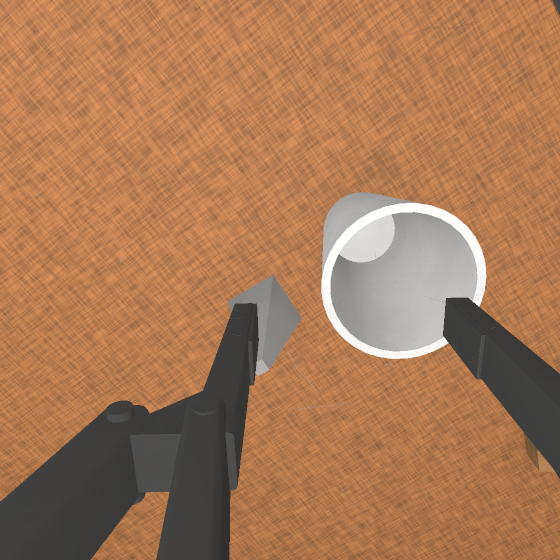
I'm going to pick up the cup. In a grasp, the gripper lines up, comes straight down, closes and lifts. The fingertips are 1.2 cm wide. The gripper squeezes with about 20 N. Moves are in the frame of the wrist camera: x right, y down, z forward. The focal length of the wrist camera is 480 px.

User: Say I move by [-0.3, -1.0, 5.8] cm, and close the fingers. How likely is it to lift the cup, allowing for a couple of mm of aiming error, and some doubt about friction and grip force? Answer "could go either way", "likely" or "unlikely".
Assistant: likely

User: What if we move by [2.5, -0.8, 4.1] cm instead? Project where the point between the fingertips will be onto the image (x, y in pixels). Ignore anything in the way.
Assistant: [401, 289]

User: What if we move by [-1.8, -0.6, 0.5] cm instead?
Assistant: [289, 297]

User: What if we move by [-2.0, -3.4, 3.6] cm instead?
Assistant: [281, 219]

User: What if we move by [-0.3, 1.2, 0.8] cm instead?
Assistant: [338, 354]

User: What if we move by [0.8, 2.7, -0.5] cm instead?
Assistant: [382, 414]

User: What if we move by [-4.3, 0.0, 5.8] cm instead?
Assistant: [226, 308]

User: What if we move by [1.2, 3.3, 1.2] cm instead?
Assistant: [381, 420]
